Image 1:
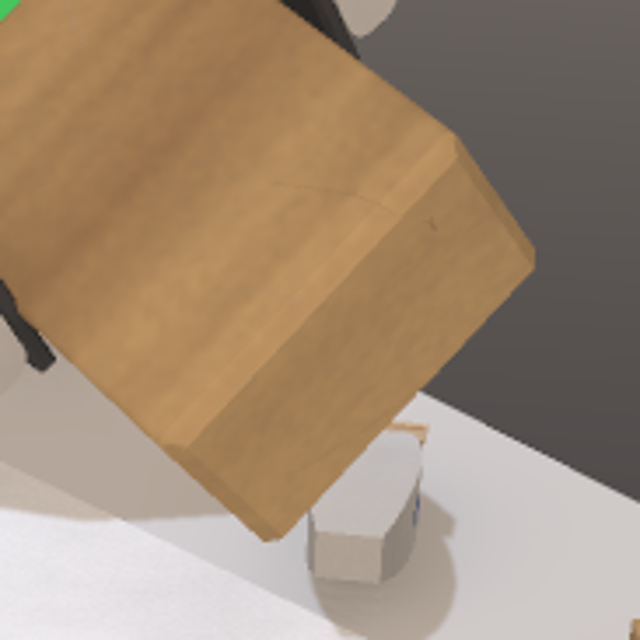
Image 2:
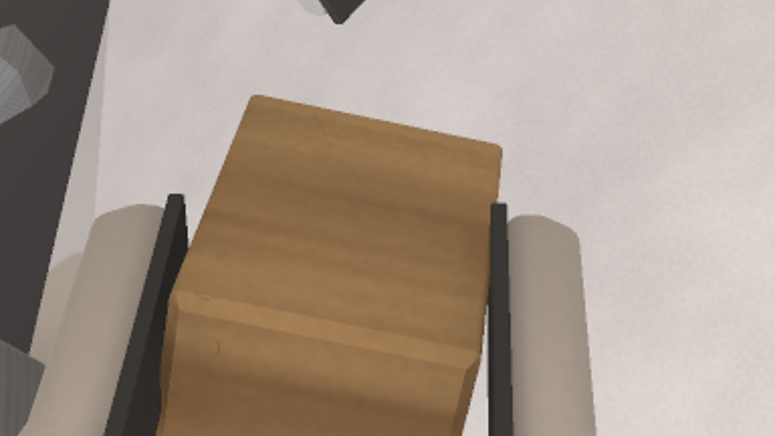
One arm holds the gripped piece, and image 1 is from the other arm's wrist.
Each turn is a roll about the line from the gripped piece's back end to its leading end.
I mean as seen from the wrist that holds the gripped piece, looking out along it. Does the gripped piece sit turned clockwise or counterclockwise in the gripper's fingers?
clockwise

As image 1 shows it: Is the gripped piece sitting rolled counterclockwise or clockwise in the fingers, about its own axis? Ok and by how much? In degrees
counterclockwise, 9.3°
